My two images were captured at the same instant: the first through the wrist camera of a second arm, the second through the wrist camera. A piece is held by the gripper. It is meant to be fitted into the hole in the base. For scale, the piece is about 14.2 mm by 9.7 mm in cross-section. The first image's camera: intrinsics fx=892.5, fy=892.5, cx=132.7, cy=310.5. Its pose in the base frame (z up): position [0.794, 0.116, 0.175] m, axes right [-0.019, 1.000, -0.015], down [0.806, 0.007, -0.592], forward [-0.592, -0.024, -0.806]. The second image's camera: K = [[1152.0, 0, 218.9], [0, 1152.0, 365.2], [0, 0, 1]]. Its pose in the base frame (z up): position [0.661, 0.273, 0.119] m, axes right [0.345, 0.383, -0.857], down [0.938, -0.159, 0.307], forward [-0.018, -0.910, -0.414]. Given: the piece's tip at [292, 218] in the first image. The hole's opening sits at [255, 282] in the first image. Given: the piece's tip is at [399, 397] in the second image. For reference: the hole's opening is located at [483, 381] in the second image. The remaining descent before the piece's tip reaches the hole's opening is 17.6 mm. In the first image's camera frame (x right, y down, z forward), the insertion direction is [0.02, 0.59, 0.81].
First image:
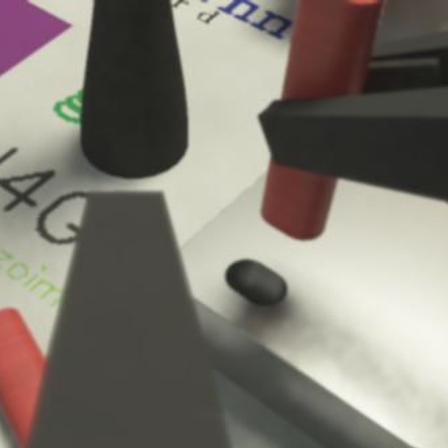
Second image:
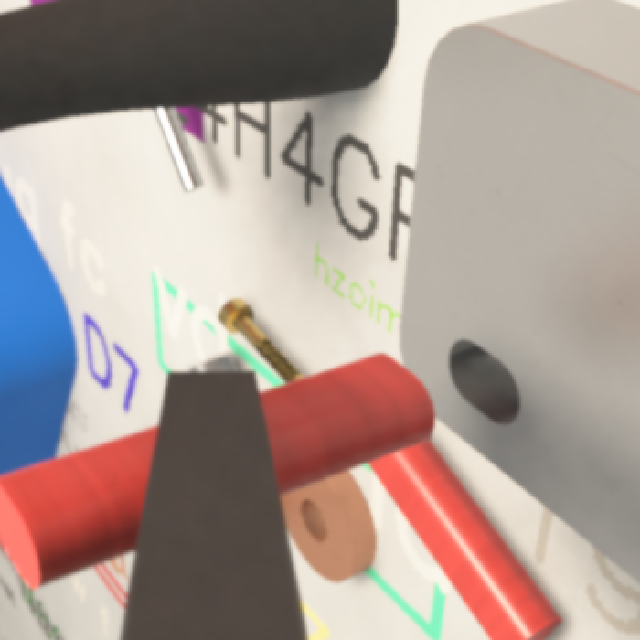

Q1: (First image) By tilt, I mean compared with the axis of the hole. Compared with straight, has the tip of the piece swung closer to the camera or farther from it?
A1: closer
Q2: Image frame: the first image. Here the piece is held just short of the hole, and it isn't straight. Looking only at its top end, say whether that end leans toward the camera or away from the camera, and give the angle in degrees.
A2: Away from the camera, 3°
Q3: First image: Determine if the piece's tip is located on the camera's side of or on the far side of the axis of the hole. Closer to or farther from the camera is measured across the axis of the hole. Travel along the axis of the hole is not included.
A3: Far side
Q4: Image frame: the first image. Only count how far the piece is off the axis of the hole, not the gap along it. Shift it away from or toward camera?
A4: Toward
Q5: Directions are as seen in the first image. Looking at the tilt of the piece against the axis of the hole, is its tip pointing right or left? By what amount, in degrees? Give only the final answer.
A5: 1° left
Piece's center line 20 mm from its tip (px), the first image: [309, 143]
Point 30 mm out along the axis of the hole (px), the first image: [270, 185]
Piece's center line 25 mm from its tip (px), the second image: [235, 455]
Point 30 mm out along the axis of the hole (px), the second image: [307, 454]
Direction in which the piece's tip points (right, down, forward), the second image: [0.86, -0.27, 0.44]
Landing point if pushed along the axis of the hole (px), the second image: [502, 356]
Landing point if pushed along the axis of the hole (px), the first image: [282, 272]
